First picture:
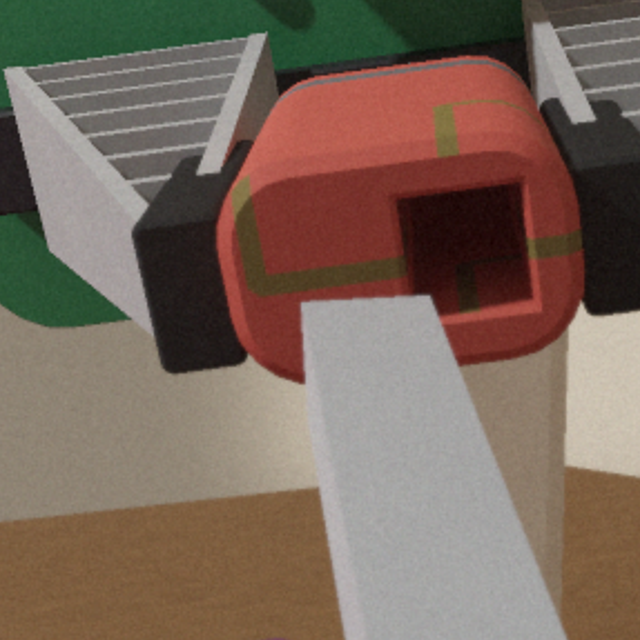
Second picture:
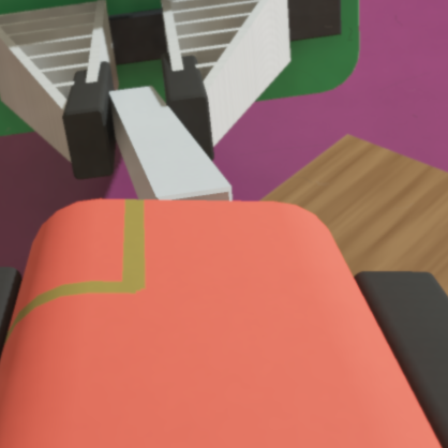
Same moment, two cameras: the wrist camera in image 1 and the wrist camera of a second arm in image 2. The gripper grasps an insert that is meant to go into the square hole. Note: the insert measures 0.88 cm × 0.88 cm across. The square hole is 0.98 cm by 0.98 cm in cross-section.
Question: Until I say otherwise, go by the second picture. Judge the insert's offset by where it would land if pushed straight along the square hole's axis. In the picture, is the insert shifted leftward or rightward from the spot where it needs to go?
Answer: It's shifted rightward.
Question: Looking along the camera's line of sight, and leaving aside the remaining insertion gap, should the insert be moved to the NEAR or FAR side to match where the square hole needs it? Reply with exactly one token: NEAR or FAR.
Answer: NEAR
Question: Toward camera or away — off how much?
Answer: 3.0 mm away from the camera.
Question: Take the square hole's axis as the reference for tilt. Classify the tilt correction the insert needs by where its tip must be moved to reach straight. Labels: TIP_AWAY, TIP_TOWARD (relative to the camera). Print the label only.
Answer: TIP_AWAY
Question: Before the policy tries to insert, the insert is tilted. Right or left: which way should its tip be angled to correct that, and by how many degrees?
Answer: Left, 7 degrees
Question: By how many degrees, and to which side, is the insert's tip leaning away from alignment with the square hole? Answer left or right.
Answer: 7 degrees, right
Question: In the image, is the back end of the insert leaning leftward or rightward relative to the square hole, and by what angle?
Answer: Leftward, 7°
